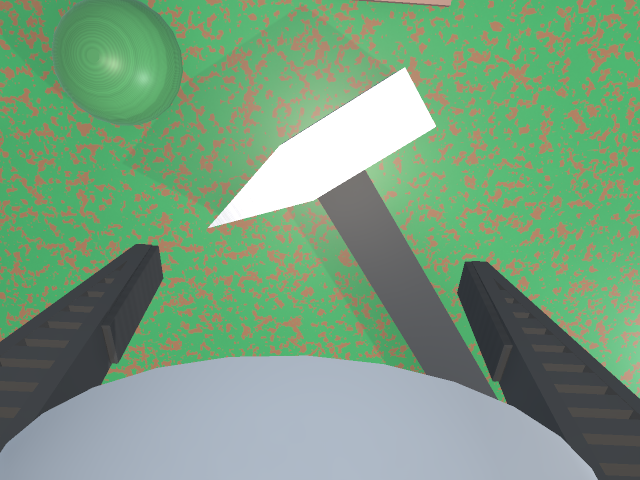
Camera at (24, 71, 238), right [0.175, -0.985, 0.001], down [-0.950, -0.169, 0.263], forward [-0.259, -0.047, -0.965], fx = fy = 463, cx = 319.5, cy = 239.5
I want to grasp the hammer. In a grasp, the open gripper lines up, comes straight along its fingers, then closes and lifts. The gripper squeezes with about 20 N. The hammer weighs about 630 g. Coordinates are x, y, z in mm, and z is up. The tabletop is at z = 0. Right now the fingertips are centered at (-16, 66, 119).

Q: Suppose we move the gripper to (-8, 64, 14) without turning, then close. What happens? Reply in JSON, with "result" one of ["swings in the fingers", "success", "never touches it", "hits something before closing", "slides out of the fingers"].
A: {"result": "hits something before closing"}

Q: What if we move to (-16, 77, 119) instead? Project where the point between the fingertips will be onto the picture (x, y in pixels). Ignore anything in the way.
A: (273, 263)

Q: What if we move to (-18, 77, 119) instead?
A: (269, 269)

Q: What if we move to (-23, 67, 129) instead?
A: (305, 304)

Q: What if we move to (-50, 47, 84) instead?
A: (349, 334)

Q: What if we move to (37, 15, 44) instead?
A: (461, 106)

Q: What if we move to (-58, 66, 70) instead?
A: (296, 326)

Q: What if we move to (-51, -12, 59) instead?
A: (481, 330)

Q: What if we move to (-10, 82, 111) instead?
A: (259, 231)
